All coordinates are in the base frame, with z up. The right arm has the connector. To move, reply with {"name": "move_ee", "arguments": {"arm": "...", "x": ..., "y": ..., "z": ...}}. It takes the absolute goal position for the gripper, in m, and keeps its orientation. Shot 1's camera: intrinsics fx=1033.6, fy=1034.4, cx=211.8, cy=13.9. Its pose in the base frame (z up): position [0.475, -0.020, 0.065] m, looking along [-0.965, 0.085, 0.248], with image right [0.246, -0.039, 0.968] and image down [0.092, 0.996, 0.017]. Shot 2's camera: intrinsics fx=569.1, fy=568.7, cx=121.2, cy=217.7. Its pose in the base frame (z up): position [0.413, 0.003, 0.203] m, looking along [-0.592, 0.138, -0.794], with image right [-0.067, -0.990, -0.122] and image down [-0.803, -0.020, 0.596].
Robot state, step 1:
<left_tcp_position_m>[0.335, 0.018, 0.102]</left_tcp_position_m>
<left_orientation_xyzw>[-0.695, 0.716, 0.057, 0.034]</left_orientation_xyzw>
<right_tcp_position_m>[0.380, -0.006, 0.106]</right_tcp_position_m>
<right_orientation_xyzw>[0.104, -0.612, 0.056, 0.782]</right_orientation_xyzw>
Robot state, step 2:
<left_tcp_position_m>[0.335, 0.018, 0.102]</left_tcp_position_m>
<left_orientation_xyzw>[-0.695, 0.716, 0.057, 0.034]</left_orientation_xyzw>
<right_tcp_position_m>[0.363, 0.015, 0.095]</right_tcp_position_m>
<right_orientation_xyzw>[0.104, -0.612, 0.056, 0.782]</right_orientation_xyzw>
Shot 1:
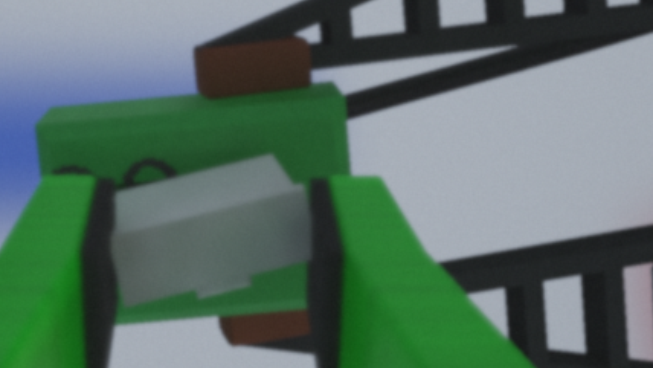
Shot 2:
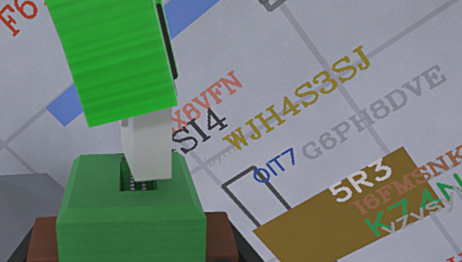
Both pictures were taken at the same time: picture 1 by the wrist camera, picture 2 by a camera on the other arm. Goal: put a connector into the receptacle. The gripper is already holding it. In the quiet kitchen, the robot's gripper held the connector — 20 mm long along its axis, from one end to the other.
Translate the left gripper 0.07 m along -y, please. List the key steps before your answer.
Now at [0.335, 0.018, 0.102]
Move by [0.000, -0.070, 0.000]
x: 0.335 + 0.000 = 0.335
y: 0.018 - 0.070 = -0.052
z: 0.102 + 0.000 = 0.102
So: {"name": "move_ee", "arguments": {"arm": "left", "x": 0.335, "y": -0.052, "z": 0.102}}

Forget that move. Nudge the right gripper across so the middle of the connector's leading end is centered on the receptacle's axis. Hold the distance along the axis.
{"name": "move_ee", "arguments": {"arm": "right", "x": 0.363, "y": 0.017, "z": 0.094}}

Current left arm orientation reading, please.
[-0.695, 0.716, 0.057, 0.034]
